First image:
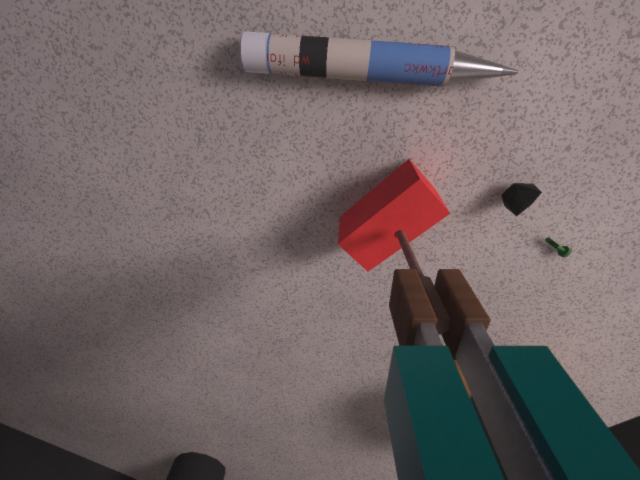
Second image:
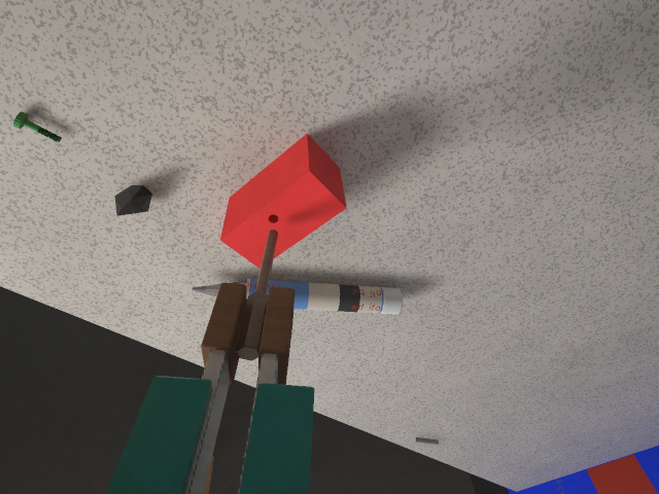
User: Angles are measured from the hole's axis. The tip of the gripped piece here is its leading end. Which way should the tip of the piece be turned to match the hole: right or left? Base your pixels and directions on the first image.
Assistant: Right

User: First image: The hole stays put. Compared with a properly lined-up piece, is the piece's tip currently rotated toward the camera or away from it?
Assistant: The tip is rotated 3° toward the camera.

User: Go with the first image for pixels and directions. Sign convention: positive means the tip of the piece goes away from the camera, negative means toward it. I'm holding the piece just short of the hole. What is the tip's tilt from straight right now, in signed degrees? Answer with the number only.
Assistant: -3

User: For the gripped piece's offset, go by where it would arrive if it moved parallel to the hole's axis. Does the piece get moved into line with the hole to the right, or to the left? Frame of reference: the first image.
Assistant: left

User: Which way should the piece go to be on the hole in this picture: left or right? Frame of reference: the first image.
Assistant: left

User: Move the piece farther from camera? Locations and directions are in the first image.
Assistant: Yes
